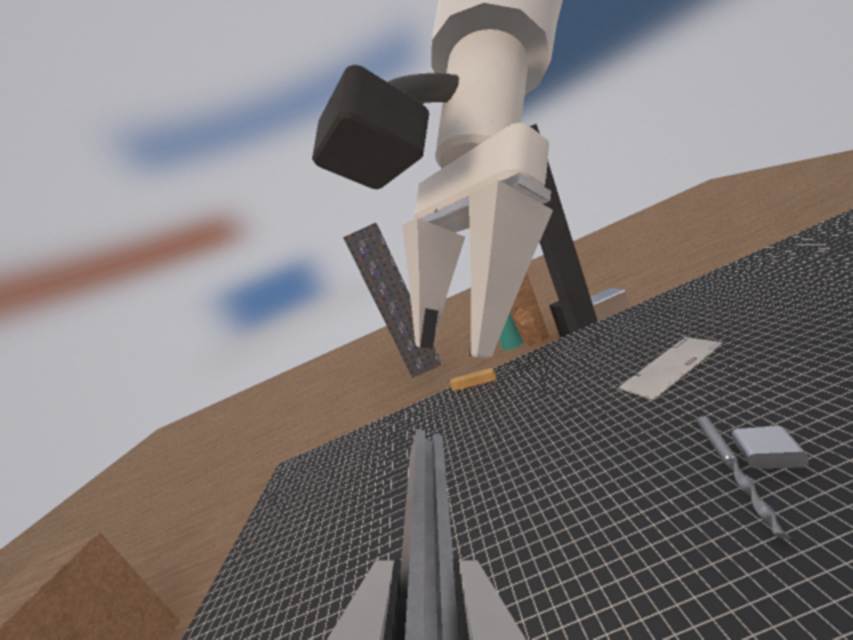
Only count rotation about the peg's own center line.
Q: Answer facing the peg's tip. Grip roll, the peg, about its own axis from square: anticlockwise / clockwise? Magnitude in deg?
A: anticlockwise, 15 degrees
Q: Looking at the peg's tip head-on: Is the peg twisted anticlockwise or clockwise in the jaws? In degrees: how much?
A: anticlockwise, 15 degrees
